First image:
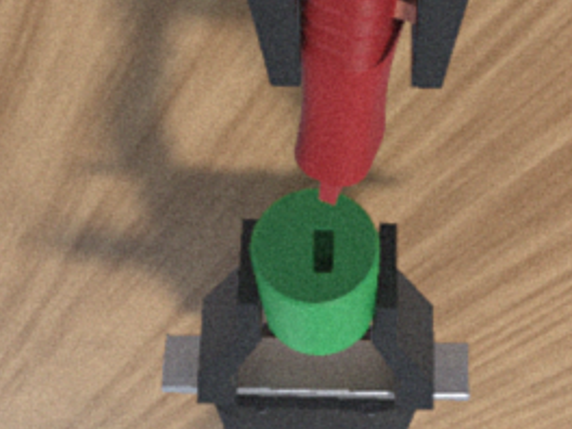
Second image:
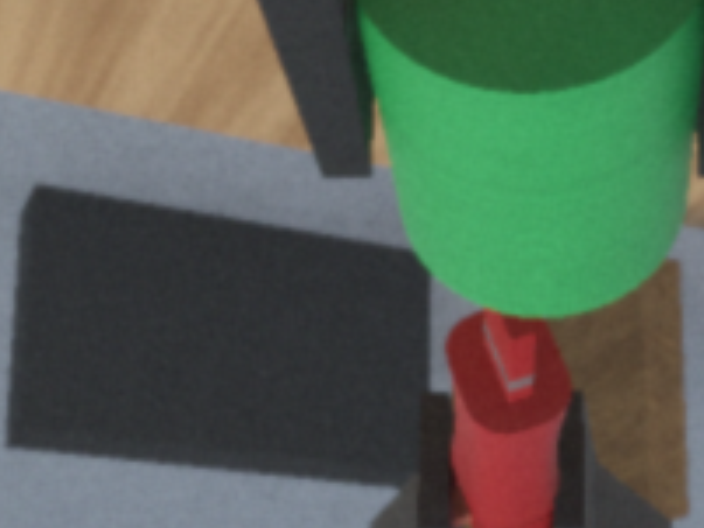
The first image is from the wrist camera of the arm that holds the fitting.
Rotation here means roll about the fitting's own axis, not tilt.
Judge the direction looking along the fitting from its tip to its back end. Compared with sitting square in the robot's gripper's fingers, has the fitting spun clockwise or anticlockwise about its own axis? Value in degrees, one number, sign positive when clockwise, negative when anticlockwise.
-21
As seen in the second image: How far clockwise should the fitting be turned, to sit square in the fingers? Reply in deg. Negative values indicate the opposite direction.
21
